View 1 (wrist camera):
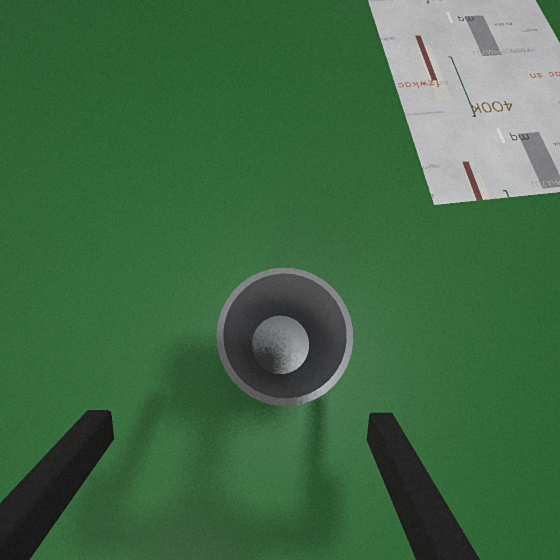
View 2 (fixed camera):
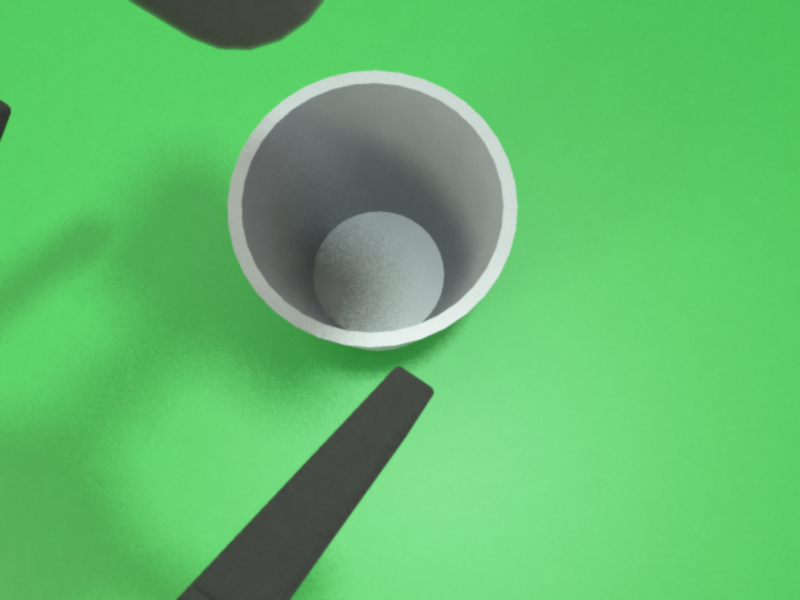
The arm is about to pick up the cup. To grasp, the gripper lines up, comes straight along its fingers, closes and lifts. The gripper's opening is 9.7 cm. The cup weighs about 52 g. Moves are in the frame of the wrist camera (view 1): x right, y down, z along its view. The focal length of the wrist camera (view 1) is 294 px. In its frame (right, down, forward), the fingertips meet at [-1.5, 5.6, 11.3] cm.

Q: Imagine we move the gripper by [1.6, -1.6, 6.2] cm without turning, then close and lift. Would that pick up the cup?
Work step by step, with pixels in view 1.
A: Open fingertips: [200, 345] and [362, 348]
Their height above the table: 5.5 cm
Way in: clear.
The fingers overlap it by 2.8 cm from their tips.
Width at the pads: 6.7 cm
Once gripped, the pads press on it about 15° from head-on.
Weight: about 52 g
Center of mass: [282, 339]
The pads can hold that.
Answer: Yes

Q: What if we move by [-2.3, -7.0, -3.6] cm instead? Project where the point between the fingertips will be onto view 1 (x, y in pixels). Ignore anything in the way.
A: [134, 226]

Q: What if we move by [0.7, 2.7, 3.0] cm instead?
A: [264, 452]
